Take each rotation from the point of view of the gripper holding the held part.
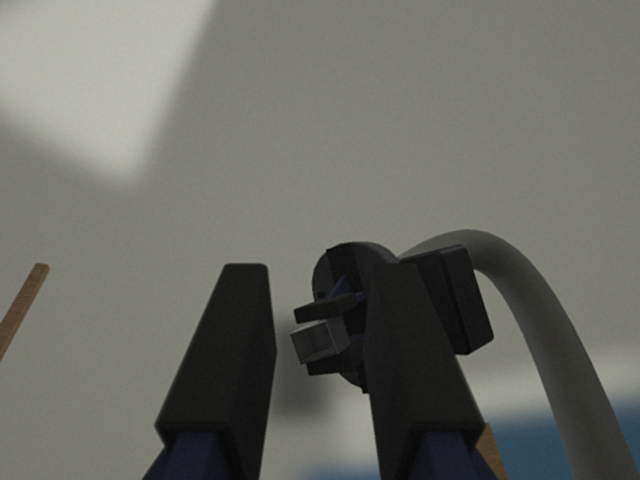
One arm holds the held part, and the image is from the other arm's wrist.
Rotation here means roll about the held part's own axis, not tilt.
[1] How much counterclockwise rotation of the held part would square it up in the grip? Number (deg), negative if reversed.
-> +8
